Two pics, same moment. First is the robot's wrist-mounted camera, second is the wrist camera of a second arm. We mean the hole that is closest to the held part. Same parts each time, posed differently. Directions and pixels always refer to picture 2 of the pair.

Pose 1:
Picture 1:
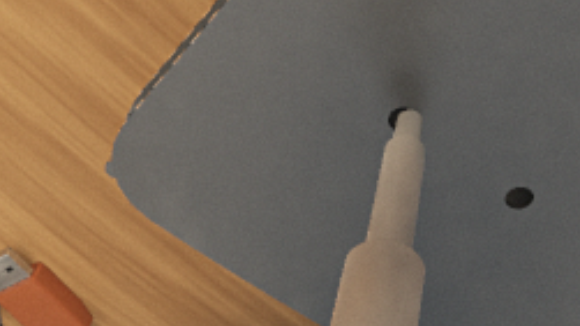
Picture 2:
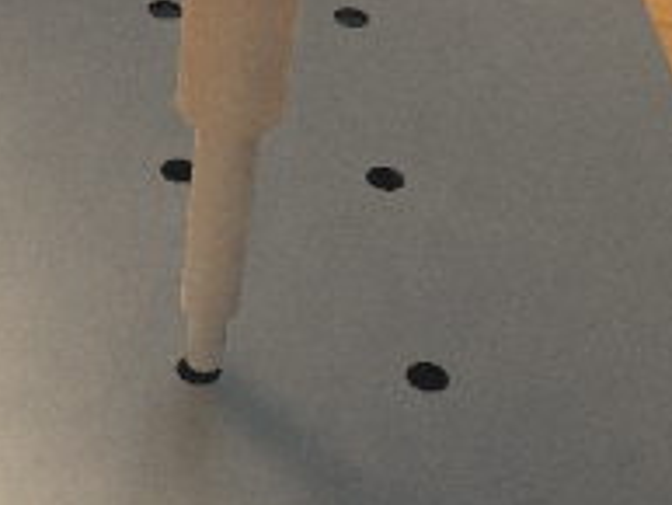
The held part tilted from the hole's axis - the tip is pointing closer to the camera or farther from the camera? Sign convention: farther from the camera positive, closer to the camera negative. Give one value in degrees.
4
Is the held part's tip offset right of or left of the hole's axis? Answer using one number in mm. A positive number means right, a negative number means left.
0.6
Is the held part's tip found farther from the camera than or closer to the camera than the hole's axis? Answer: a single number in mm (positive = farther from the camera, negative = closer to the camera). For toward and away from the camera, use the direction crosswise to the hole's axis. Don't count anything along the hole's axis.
1.5
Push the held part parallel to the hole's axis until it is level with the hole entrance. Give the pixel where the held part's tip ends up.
[203, 363]
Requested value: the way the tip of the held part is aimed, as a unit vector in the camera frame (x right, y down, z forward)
[0.00, 0.59, 0.81]

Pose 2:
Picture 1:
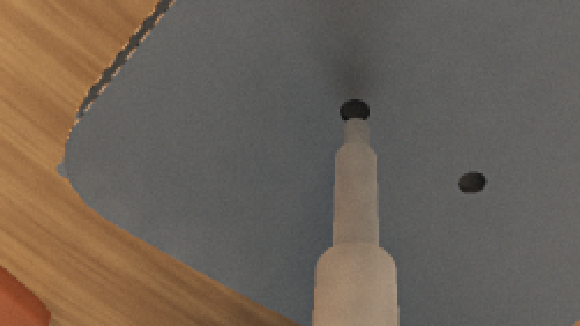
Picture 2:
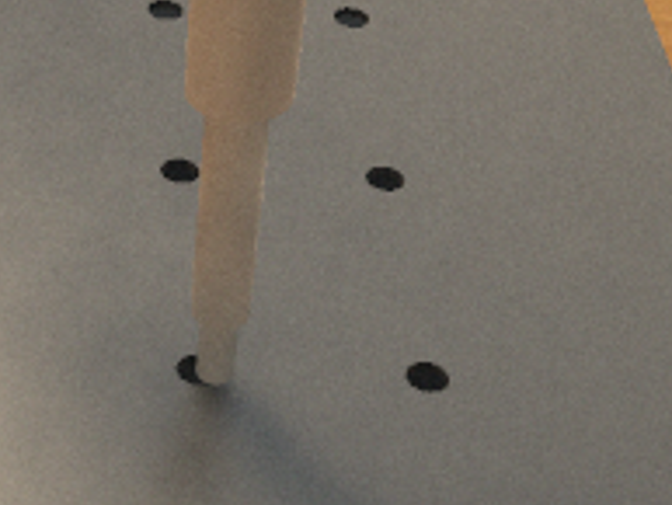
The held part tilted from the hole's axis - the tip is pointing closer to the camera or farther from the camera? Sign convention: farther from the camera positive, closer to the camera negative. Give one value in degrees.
-1
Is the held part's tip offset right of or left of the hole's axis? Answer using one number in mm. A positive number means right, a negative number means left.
2.4
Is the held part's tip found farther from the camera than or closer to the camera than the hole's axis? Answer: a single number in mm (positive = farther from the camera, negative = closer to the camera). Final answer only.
-1.9
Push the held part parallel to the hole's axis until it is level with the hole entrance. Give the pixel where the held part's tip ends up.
[213, 381]
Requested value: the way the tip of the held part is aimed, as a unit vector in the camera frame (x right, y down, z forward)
[0.00, 0.67, 0.74]

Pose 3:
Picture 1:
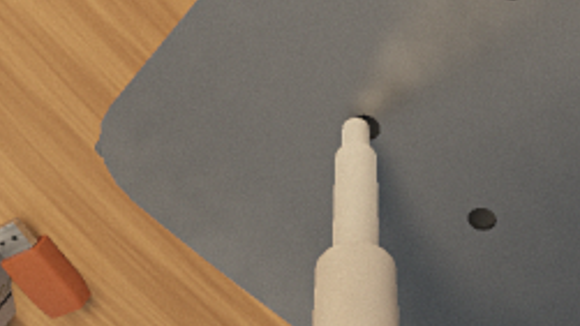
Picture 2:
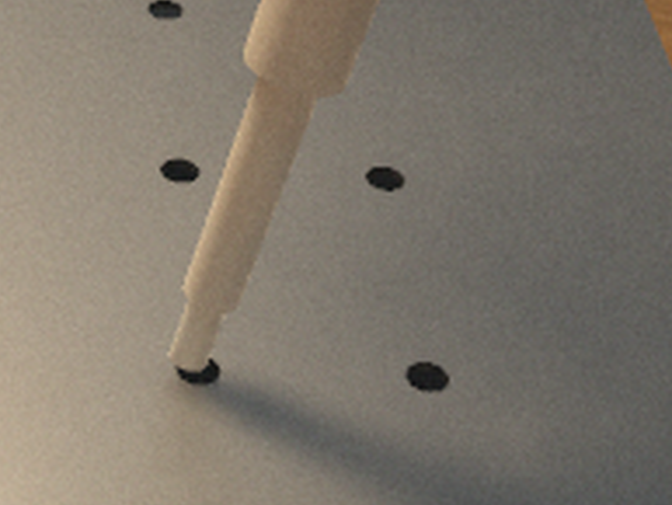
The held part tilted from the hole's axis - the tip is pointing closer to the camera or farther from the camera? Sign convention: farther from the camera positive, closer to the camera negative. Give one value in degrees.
-10
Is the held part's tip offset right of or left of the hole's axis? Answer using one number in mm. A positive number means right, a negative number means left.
-1.8
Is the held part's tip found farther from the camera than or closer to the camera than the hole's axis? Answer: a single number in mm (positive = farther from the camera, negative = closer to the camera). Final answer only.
-0.6
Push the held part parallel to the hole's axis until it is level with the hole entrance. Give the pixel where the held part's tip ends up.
[185, 371]
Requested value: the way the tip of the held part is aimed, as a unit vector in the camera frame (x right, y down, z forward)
[-0.24, 0.72, 0.65]
